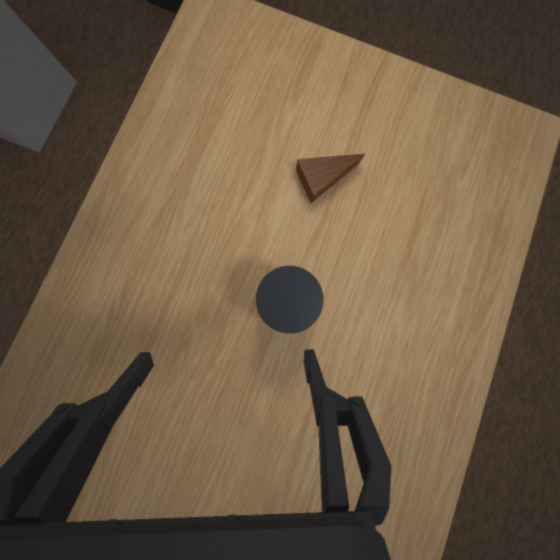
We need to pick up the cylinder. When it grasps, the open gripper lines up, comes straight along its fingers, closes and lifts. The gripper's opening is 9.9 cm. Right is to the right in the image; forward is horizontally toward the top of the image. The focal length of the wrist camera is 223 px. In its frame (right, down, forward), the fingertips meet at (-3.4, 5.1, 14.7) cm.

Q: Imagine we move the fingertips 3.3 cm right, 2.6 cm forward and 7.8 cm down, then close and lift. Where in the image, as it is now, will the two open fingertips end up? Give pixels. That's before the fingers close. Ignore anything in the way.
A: (228, 312) and (325, 311)

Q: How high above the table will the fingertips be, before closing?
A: 6.4 cm

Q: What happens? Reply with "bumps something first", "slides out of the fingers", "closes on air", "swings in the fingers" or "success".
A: success

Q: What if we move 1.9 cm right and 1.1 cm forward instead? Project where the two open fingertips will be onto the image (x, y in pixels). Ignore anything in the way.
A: (183, 340) and (332, 338)

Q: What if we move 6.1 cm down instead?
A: (188, 341) and (295, 339)
